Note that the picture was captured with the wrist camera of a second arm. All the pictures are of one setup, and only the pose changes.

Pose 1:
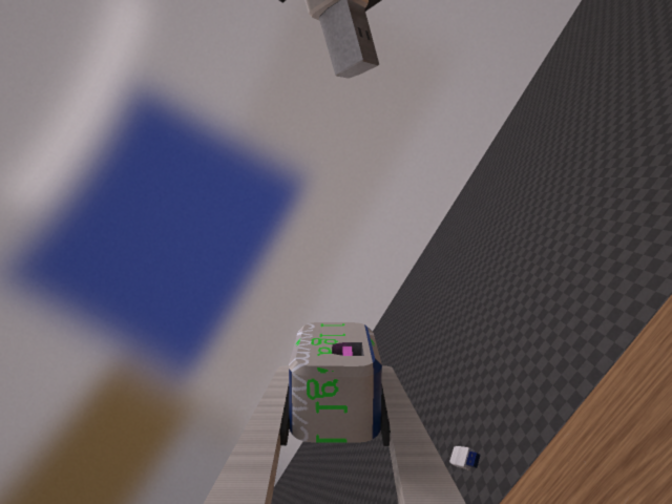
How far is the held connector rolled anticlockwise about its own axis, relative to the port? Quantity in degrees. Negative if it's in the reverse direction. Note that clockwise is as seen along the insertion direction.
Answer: -31

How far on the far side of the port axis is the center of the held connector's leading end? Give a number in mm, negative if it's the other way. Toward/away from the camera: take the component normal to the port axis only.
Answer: -3.6

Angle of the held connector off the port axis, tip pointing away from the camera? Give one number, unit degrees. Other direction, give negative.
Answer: 2

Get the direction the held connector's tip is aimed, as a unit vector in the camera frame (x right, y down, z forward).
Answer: [0.29, 0.94, 0.16]

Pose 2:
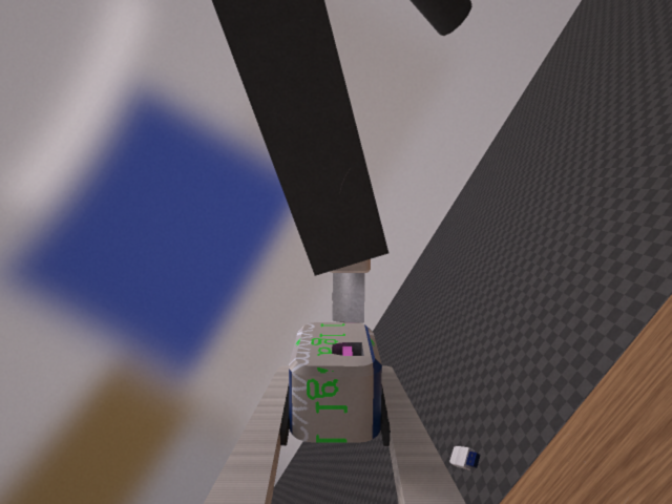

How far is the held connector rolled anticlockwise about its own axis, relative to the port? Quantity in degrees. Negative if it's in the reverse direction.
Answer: 0

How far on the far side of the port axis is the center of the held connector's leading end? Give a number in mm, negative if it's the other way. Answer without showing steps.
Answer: 0.0

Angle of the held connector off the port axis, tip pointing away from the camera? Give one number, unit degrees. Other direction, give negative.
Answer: 0

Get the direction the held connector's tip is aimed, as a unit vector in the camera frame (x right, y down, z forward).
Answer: [0.00, 0.99, 0.15]

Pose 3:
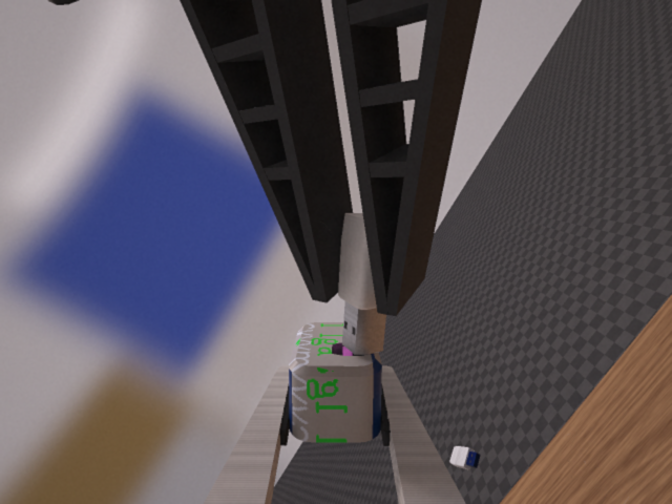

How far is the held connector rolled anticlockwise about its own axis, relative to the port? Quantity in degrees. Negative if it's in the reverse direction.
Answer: 31

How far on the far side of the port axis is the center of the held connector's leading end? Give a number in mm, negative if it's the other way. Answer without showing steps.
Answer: -0.1

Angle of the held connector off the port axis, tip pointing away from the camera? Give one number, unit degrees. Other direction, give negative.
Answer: 4

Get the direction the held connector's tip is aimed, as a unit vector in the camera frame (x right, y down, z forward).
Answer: [-0.06, 0.97, 0.22]

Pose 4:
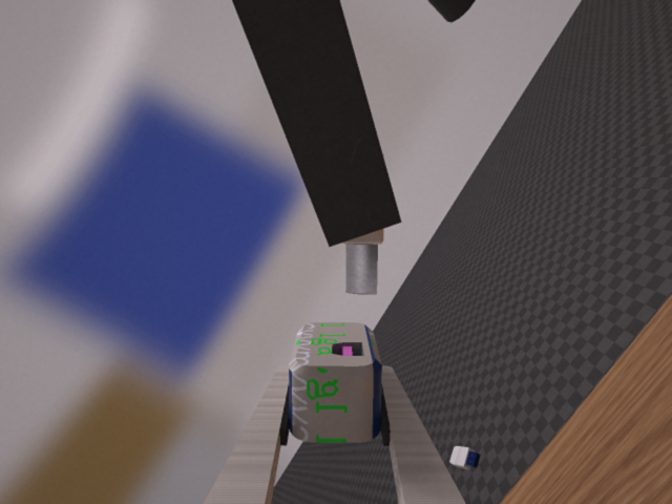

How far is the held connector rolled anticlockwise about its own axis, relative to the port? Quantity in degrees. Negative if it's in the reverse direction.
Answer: -2

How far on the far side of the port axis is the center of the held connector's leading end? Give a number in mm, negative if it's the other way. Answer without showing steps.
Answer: 2.5

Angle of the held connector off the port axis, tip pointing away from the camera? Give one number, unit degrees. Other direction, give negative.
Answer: 0

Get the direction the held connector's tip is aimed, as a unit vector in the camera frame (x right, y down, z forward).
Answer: [0.00, 0.99, 0.15]

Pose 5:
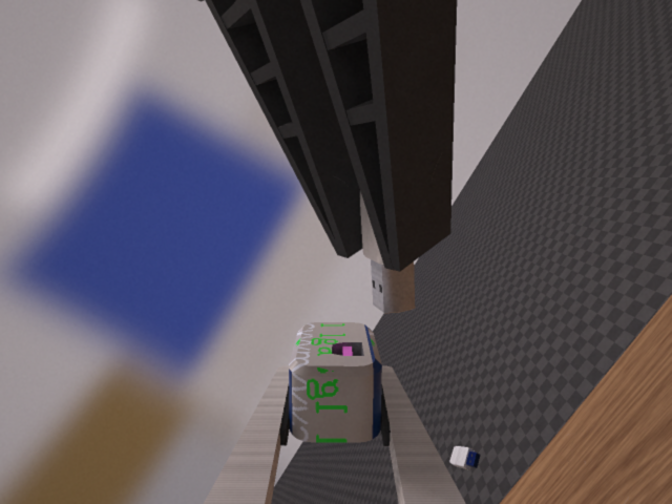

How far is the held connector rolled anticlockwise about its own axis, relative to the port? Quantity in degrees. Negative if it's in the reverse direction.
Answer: 20

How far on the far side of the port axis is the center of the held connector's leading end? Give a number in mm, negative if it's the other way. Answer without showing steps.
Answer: -0.9

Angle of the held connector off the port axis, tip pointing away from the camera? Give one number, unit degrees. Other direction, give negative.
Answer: 5

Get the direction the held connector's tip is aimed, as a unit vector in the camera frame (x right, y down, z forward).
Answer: [0.07, 0.97, 0.23]

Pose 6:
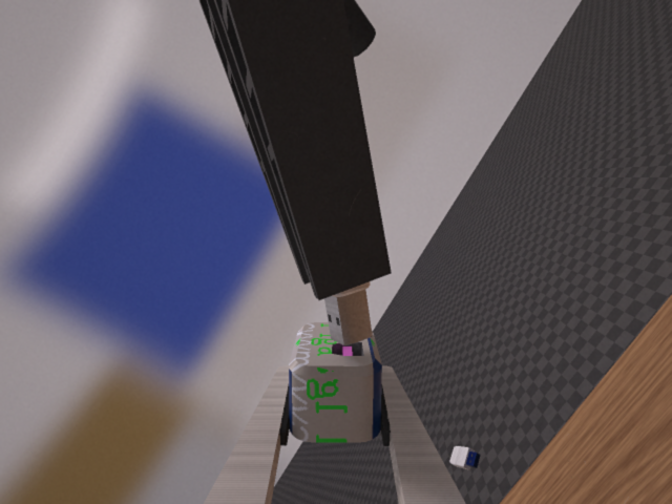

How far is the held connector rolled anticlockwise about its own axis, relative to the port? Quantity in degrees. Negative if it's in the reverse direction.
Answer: 33

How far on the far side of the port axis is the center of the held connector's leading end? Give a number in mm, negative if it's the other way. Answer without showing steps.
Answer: -1.8

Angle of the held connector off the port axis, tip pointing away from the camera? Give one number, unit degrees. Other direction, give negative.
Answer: 1

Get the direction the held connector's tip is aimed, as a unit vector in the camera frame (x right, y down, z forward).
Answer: [0.15, 0.98, 0.15]
